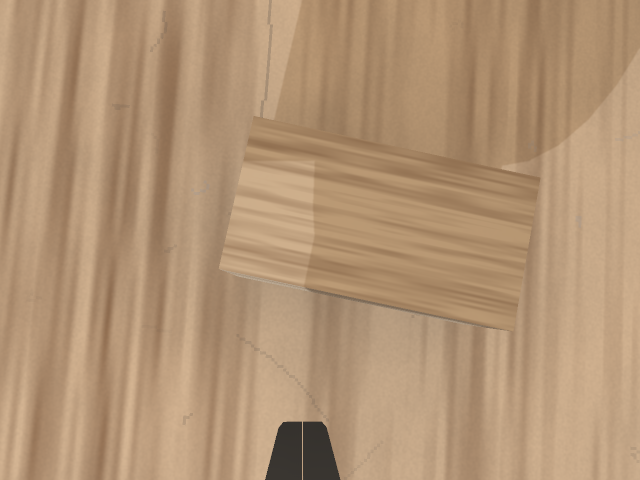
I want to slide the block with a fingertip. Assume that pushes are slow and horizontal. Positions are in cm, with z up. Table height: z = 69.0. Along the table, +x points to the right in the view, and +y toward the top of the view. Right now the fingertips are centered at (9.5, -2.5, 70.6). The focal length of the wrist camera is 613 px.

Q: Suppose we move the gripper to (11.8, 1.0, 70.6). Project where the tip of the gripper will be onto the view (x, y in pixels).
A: (419, 245)

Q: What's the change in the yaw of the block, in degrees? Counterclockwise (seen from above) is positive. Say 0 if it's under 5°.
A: 29

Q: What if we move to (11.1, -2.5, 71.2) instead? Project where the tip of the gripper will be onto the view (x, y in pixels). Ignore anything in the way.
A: (392, 432)

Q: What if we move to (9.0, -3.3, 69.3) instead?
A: (280, 451)
